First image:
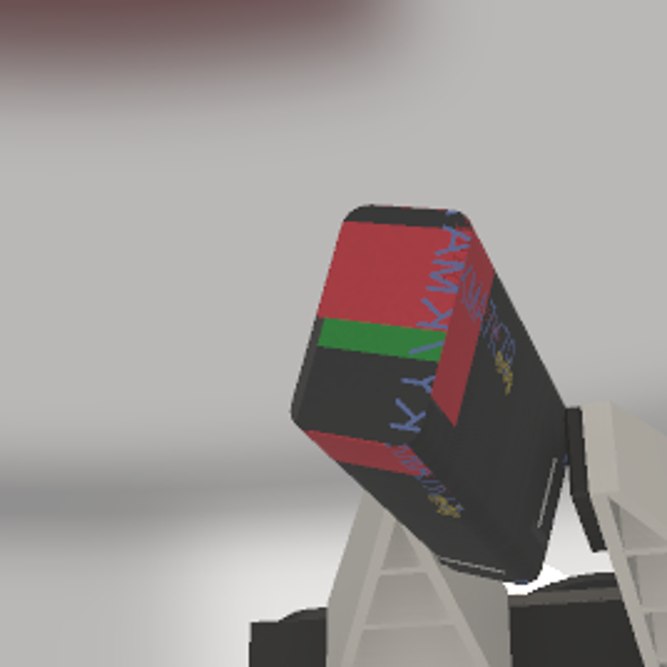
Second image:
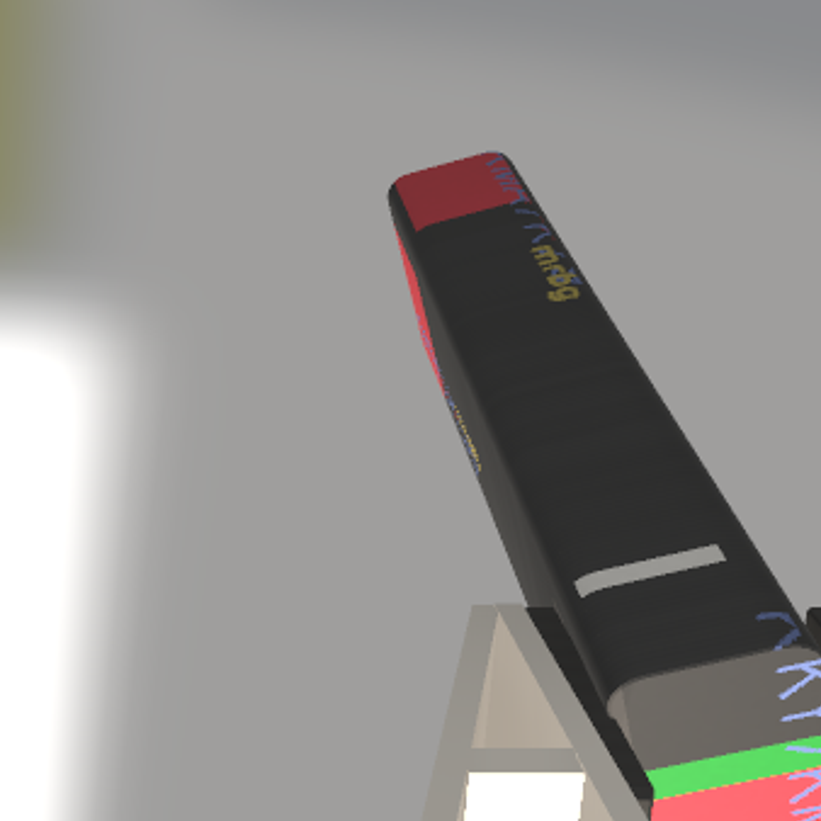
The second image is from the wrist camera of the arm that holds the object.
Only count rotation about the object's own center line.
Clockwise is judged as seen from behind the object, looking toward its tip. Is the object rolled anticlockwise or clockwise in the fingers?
anticlockwise

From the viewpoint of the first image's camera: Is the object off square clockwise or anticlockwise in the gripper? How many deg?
clockwise, 18°

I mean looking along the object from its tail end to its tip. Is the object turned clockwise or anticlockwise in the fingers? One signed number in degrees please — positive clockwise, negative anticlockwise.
-18

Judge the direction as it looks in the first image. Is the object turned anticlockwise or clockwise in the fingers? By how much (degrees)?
clockwise, 18°
